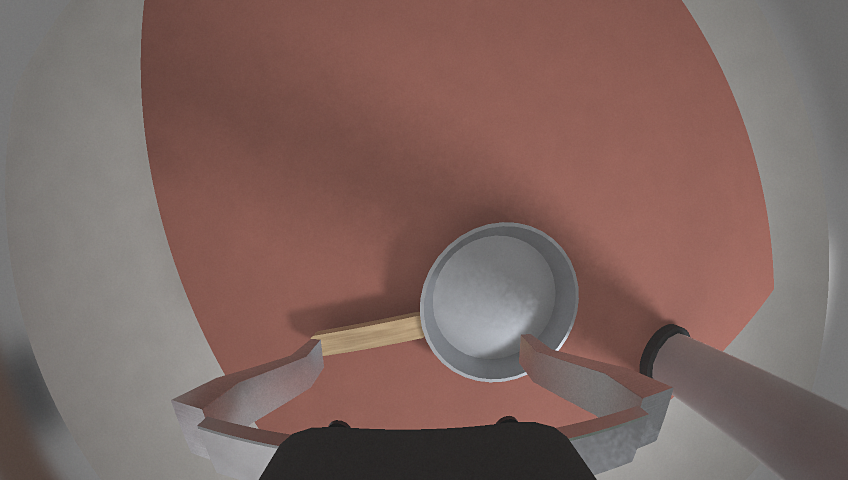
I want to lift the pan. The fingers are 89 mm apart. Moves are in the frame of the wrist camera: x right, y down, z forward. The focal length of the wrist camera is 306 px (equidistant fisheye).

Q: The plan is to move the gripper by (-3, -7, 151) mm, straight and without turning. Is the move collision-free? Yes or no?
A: Yes

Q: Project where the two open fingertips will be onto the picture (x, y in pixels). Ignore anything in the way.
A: (371, 287) and (467, 285)

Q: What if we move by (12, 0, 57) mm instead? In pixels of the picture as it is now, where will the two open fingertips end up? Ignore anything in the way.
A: (369, 322) and (511, 317)

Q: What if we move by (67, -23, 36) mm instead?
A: (463, 291) and (603, 282)

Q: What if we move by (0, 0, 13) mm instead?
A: (330, 344) and (512, 340)
